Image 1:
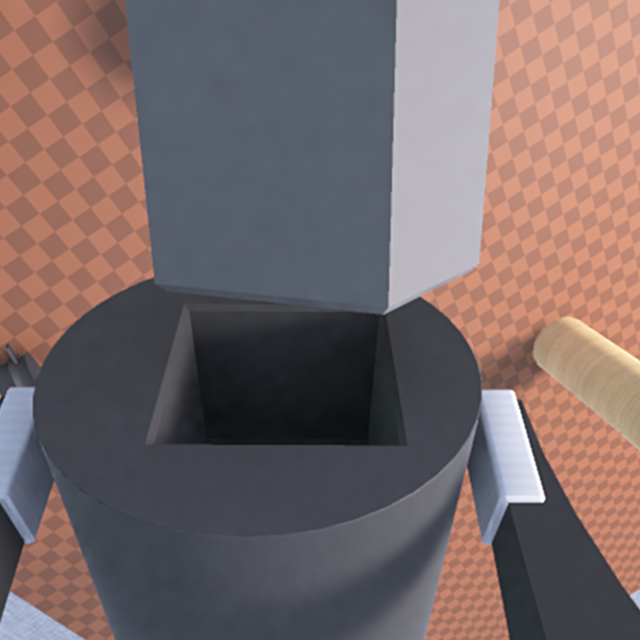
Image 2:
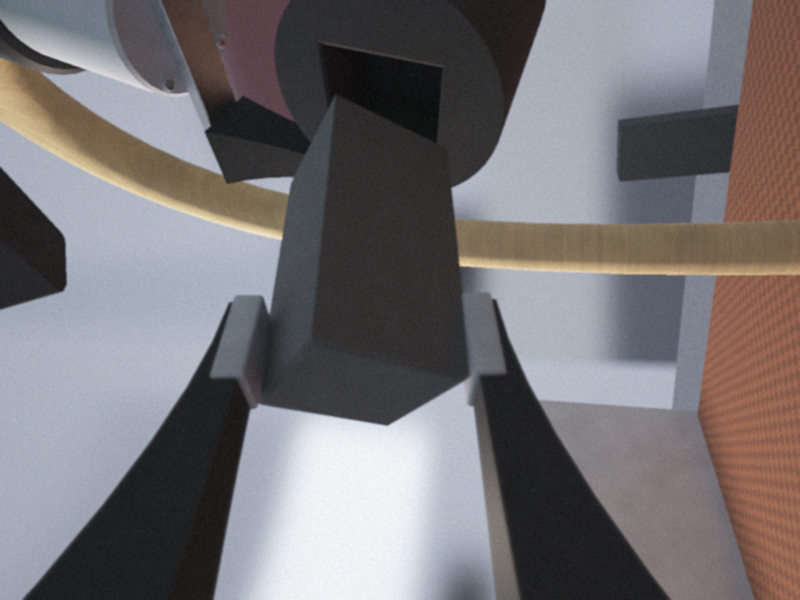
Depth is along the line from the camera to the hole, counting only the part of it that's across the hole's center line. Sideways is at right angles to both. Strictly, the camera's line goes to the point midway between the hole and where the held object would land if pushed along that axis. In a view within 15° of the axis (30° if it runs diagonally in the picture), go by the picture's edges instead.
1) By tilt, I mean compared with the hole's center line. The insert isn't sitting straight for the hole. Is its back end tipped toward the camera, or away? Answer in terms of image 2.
Toward
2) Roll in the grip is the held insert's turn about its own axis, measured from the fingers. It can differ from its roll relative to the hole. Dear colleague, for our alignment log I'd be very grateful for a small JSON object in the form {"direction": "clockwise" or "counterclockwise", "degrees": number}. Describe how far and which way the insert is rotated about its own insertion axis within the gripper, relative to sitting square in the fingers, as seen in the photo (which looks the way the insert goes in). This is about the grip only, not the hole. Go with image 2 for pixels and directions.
{"direction": "clockwise", "degrees": 30}
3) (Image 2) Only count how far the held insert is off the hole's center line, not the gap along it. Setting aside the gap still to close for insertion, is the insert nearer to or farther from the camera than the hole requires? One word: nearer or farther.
farther
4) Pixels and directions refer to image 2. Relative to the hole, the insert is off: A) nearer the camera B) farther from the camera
B
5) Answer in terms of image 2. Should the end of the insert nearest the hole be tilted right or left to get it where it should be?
right
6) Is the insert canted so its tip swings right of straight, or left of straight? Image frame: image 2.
Left
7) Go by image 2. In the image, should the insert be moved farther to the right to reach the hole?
No
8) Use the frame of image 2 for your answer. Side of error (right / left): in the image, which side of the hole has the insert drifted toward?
Right
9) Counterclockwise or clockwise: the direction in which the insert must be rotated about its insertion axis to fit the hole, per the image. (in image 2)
counterclockwise
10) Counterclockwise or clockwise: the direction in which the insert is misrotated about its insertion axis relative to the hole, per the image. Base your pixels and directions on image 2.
clockwise
